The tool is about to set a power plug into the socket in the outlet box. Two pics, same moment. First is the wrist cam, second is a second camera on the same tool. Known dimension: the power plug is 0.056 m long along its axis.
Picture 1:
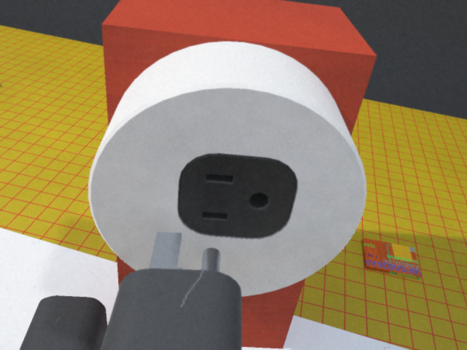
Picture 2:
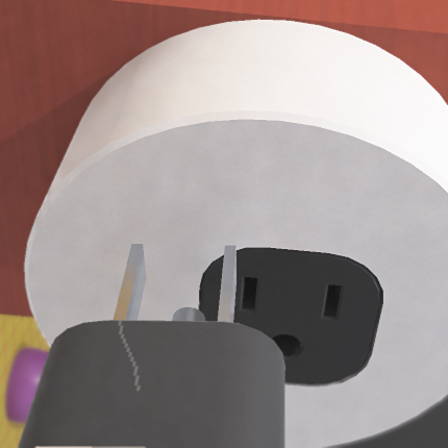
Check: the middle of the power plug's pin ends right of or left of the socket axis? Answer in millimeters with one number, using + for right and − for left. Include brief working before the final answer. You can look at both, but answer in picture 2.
Tip at [187, 286], socket at [288, 321]
Gap along the axis ≈ 5.2 mm
Pushed straight in, it lands at [192, 261]
Its miss has a component of 102.3 px left
Scale that way ≈ 6.58 px/mm
Offset = 102.3 / 6.58 = 15.5 mm
Answer: -15.5
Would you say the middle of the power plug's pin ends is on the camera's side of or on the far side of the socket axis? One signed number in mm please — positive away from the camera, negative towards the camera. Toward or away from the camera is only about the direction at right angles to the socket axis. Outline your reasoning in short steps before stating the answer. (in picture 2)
Picture 2: tip at [187, 286], socket at [288, 321]
Picture 1: tip at [189, 252], socket at [236, 199]
Let g be the gap along the axis, d the offset away from picture 2's camera, and s the offset to the right in picture 2
s ≈ -15.5 mm
In picture 2 it looks -4.1 mm out along the axis: 0.74 g + 0.67 d + 0.06 s = -4.1
In picture 1 it looks -13.0 mm across the axis (right is positive): 0.99 d + 0.17 s = -13.0
Solving: g = 5.2 mm, d = -10.5 mm
Answer: -10.5
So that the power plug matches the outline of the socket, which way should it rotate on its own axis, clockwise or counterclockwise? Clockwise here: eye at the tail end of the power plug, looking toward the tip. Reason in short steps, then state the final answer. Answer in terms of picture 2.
Across its tip, its midline runs from [137, 286] to [237, 287]
Matched to the socket, that would run from [137, 283] to [237, 290]
So it's rolled about 4° counterclockwise
Answer: clockwise
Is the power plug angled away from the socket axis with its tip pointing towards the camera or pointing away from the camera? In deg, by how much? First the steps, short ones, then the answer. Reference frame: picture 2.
If it were straight, the power plug would be seen about 46° from end-on
It's seen about 44° from end-on
Its tail end leans 46 - 44 = 2° towards the camera, so its tip points away from the camera
Answer: away, 2 degrees
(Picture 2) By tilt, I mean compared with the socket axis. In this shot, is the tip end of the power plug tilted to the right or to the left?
It's tilted to the left.
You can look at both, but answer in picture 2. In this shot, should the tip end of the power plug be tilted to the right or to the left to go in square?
It should be tilted to the right.
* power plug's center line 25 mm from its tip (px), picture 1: [178, 333]
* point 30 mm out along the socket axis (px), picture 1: [239, 294]
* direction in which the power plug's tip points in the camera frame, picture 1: [0.00, -0.55, 0.84]
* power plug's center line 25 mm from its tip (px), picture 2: [164, 438]
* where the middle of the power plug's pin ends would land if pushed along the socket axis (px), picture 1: [191, 238]
